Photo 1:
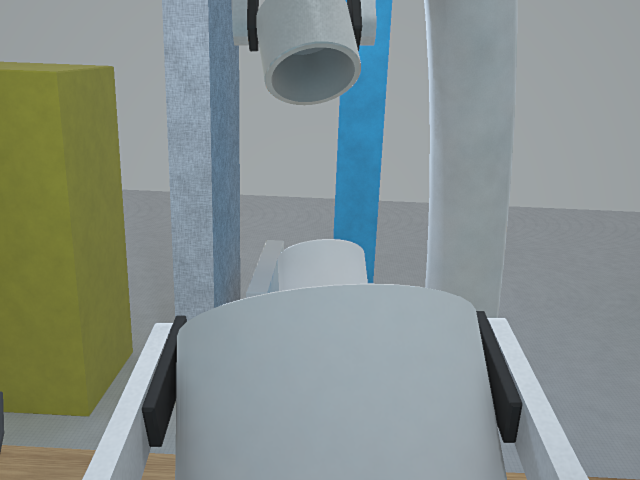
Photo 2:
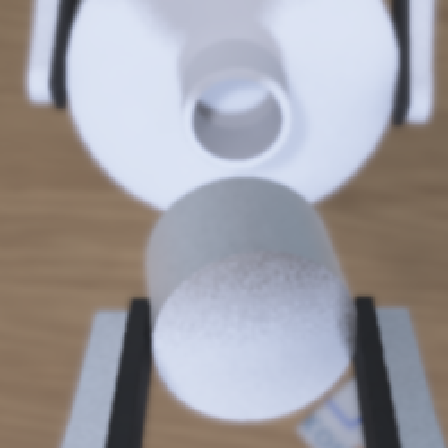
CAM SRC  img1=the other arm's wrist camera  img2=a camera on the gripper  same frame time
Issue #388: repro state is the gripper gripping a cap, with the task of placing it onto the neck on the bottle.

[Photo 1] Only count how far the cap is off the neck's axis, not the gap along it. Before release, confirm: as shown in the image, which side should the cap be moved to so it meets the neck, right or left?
Left
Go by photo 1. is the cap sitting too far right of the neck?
yes
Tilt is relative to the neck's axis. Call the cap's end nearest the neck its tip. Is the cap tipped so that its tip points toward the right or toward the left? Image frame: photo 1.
Its tip points toward the right.
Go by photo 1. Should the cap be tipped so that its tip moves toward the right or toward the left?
Its tip should move toward the left.
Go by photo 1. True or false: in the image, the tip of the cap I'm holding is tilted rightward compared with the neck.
True
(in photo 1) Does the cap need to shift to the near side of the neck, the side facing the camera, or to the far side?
far
